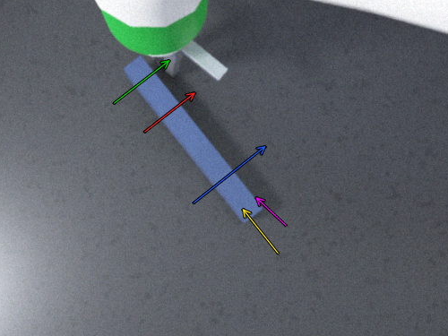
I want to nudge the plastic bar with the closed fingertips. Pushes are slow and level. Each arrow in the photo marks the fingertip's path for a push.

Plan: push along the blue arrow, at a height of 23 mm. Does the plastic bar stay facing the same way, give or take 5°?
No.
